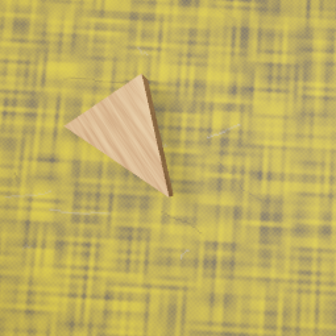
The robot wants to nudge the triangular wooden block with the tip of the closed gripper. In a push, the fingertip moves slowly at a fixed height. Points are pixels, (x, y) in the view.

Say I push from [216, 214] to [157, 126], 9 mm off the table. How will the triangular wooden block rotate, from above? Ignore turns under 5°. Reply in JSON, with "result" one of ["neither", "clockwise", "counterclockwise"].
{"result": "neither"}
